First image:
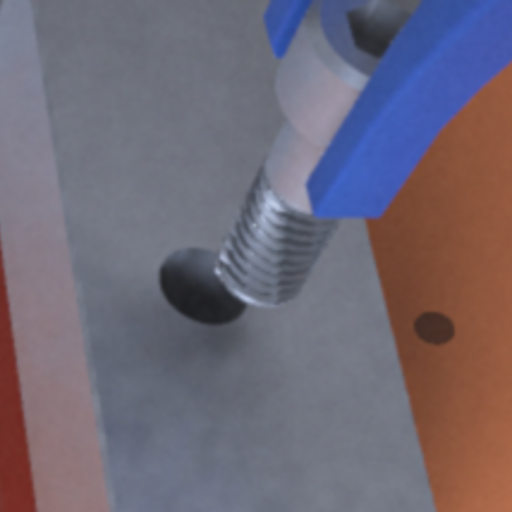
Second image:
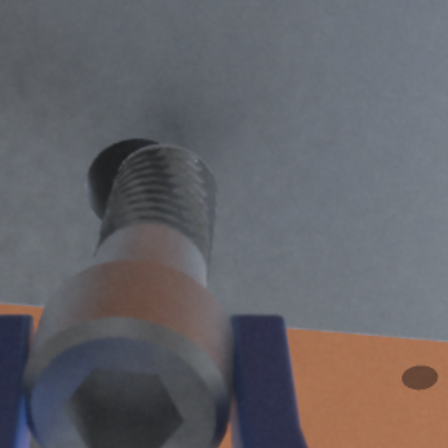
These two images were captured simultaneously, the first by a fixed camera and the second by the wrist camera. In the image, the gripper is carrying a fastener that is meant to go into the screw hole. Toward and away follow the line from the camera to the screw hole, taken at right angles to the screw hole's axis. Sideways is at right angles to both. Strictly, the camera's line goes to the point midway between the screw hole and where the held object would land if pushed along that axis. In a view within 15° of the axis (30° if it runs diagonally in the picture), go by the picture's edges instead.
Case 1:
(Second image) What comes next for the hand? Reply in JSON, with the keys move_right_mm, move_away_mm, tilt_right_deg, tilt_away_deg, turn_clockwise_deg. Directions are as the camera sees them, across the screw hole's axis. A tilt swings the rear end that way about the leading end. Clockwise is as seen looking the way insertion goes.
{"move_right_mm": -3.1, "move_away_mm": 4.0, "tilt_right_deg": 2, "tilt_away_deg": -2, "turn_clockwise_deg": 0}
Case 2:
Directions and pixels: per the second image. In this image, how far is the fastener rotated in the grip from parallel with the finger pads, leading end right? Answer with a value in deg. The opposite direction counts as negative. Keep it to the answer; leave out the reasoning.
6
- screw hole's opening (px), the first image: (203, 286)
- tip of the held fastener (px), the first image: (257, 273)
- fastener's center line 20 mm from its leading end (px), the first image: (315, 167)
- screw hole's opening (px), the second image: (138, 188)
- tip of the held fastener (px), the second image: (165, 190)
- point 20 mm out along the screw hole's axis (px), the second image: (126, 271)
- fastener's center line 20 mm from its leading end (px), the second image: (147, 283)
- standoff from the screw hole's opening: 0.0077 m
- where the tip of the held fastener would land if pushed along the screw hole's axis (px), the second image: (168, 160)
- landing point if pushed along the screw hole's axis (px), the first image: (235, 308)
